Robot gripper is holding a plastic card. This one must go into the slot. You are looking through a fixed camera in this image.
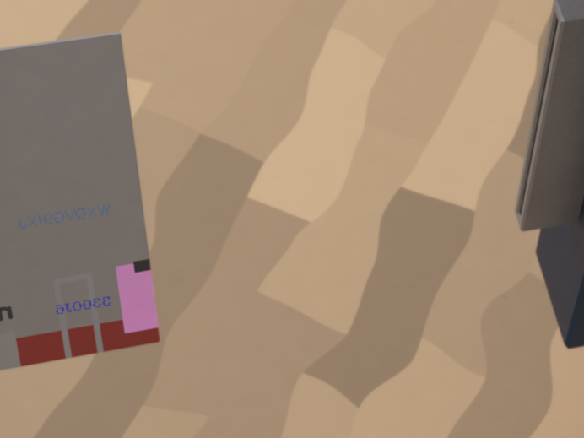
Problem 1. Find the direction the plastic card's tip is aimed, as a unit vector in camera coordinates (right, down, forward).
[0.97, -0.17, 0.19]
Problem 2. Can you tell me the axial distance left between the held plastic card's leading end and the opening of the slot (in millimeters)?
64.1 mm
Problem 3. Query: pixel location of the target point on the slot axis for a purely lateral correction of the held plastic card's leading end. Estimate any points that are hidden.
(141, 191)
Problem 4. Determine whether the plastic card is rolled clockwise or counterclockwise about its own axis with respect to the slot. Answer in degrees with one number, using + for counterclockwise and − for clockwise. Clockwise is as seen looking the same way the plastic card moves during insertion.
29
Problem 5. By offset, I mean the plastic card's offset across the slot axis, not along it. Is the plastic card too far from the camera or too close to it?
Too close to the camera, by 3.0 mm.
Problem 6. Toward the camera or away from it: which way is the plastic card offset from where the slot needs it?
Toward
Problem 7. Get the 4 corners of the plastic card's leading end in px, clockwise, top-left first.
(121, 40), (122, 42), (159, 334), (158, 331)
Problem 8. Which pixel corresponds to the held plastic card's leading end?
(141, 195)
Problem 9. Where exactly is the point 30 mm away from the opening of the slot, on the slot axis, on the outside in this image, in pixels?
(353, 156)
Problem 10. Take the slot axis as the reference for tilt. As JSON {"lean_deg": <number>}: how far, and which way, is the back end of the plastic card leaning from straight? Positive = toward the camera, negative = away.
{"lean_deg": 5}
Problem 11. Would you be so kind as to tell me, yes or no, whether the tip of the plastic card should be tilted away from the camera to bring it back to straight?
No
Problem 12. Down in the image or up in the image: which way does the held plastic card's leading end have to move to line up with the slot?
Up
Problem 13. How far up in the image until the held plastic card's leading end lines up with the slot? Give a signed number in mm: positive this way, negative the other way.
0.6
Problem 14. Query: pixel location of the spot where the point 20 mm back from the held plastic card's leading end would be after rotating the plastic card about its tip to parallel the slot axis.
(12, 216)
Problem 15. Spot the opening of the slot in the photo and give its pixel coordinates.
(535, 126)
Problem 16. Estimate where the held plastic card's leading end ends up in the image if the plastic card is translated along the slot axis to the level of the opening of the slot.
(540, 129)
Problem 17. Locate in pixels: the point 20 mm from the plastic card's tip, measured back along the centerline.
(11, 216)
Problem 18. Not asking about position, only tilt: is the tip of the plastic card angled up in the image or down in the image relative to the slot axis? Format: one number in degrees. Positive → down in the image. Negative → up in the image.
0
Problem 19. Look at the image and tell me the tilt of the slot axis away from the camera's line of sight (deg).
76°
